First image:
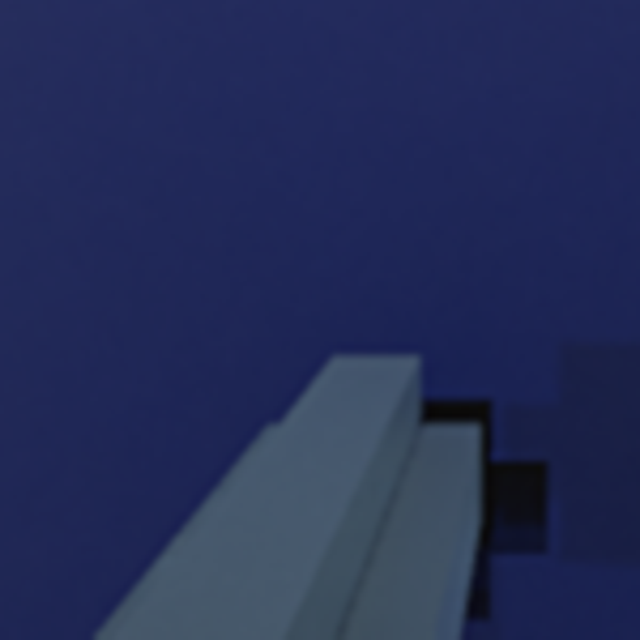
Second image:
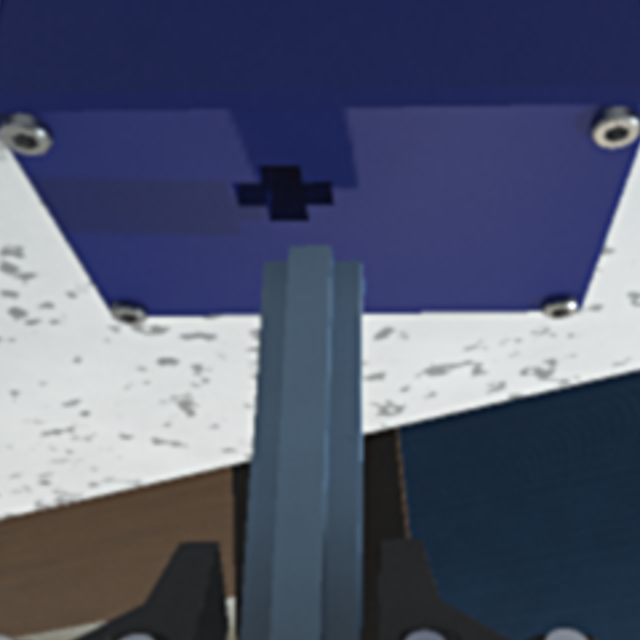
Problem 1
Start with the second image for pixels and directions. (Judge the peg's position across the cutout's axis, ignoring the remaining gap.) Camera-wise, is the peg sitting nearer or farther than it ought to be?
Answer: farther
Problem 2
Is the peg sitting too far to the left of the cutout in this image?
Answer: No
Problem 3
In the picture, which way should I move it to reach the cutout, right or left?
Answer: left
